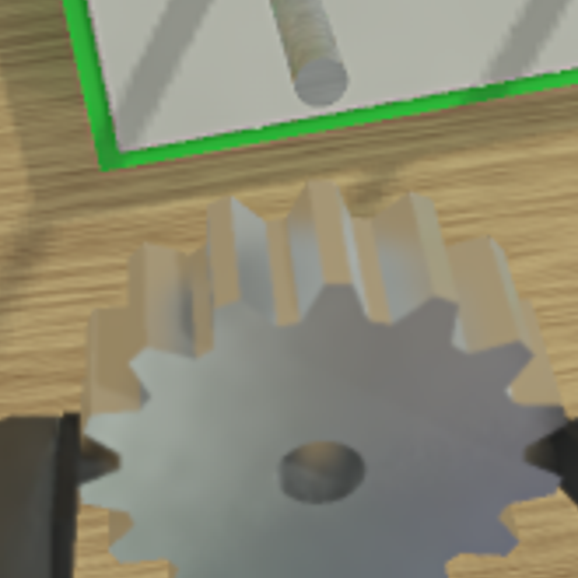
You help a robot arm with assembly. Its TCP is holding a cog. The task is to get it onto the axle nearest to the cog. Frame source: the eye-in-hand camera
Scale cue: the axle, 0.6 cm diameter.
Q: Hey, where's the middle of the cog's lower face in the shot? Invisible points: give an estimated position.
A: (306, 366)
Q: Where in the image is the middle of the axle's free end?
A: (321, 82)
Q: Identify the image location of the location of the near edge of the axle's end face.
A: (315, 59)
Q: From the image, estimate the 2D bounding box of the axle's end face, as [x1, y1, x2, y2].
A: [294, 58, 348, 107]
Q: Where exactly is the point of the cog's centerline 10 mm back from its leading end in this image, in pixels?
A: (316, 443)
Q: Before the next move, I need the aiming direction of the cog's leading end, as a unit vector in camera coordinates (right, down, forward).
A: [0.00, -0.69, 0.72]
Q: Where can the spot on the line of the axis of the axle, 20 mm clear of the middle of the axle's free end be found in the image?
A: (350, 173)
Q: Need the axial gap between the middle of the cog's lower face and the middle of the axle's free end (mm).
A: 43 mm
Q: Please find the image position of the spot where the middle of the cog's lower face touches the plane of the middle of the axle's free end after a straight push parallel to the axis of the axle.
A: (254, 140)
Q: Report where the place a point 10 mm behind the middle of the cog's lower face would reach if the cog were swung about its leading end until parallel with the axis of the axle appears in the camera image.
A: (321, 436)
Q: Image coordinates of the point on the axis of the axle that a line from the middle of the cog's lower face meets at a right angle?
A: (391, 302)
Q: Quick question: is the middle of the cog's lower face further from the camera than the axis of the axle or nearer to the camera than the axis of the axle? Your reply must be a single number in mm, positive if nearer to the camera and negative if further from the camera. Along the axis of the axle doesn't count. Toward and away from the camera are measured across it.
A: -5
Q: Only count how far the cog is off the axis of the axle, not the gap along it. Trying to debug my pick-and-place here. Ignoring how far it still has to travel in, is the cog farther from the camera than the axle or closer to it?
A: Farther
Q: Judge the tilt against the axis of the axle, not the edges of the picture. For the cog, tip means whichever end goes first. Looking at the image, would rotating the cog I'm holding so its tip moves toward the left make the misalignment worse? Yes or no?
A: No
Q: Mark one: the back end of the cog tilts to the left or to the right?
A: left
